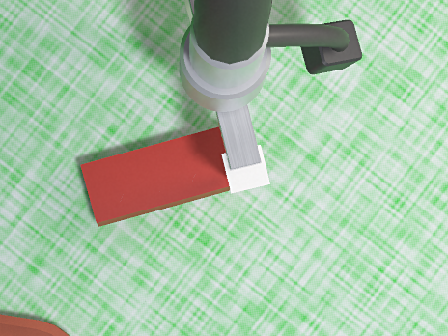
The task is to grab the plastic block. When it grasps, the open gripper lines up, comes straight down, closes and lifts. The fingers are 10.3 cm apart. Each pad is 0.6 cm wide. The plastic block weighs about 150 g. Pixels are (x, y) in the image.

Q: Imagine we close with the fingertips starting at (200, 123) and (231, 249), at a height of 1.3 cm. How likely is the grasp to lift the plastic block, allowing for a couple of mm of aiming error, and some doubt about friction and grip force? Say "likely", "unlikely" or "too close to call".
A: likely
